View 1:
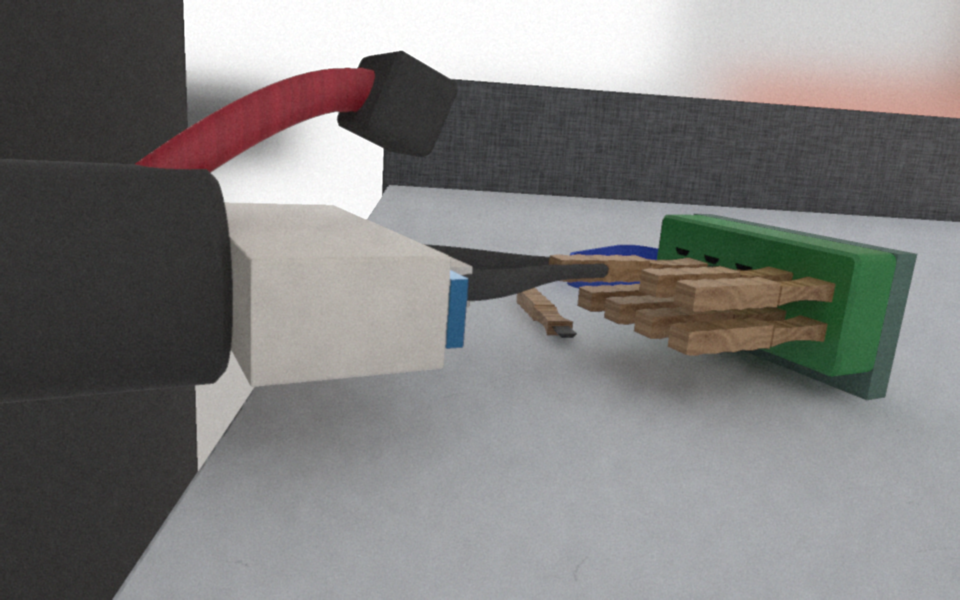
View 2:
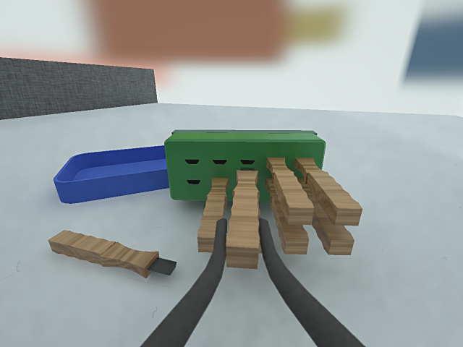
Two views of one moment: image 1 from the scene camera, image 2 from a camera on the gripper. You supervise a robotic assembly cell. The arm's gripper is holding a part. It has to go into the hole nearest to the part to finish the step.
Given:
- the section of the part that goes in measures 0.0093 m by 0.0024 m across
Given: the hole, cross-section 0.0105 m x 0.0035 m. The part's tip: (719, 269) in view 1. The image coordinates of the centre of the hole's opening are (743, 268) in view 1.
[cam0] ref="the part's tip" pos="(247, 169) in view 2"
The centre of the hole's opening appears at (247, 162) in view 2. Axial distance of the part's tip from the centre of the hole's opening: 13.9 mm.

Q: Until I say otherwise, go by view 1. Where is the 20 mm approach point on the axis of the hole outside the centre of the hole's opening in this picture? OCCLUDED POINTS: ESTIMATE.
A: (709, 269)
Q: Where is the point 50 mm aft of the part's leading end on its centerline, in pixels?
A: (623, 268)
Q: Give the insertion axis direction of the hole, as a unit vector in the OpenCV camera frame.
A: [0.90, -0.05, 0.44]
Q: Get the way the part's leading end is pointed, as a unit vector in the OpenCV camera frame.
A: [0.92, -0.02, 0.39]
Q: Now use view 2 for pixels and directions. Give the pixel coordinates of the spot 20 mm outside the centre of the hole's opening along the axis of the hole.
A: (248, 172)
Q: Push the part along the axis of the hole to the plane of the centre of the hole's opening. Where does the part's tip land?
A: (246, 162)
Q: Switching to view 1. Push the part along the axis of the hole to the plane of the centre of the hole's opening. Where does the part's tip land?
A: (742, 268)
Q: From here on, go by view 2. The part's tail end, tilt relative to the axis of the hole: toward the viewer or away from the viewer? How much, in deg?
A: Toward, 1°
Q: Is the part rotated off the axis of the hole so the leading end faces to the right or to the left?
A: Right
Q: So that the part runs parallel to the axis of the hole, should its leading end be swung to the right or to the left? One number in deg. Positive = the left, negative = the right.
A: 3
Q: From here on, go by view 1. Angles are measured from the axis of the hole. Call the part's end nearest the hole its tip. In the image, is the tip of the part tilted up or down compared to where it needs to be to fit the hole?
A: down
